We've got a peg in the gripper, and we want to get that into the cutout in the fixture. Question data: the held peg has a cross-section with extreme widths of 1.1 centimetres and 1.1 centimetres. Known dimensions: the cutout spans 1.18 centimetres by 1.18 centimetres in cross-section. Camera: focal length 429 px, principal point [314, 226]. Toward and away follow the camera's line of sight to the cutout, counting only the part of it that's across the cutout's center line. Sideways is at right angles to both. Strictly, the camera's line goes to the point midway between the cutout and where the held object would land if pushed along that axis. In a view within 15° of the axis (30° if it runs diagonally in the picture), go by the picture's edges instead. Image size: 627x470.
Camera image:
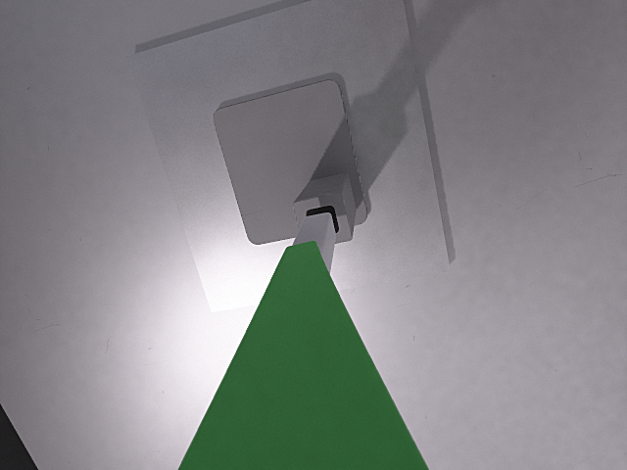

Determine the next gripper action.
It's lined up and straight, so push it straight in.
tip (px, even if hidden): [319, 227]
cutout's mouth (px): [322, 221]
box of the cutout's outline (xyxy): [304, 204, 340, 237]
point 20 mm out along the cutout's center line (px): [316, 236]
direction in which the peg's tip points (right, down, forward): [0.10, -0.30, 0.95]
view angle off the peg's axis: 19°
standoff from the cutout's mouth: 9.0 mm
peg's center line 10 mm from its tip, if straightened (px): [316, 235]
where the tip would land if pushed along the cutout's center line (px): [322, 221]
